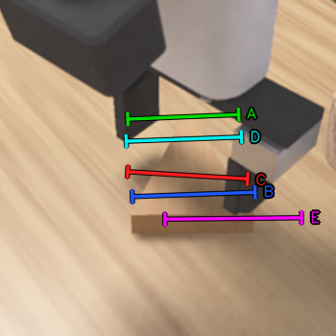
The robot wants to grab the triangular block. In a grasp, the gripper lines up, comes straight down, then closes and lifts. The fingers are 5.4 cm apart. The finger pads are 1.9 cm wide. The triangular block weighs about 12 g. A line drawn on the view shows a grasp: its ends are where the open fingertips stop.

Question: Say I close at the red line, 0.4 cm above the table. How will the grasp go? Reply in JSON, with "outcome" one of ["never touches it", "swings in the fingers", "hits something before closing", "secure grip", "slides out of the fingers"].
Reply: {"outcome": "secure grip"}
